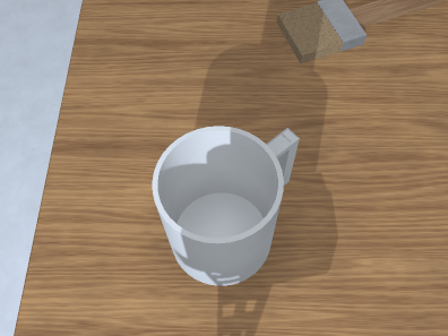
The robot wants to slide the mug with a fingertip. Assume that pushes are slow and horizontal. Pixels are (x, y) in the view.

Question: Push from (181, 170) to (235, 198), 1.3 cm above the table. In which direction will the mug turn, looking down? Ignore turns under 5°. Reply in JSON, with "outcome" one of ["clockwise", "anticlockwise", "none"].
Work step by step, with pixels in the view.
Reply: In the view, it goes mostly right.
The center of mass is at (225, 211). Projected to the push's height, it's at (226, 226).
The push's line passes above the center of mass.
Pushing right, above the center of mass, turns it clockwise.
Answer: {"outcome": "clockwise"}
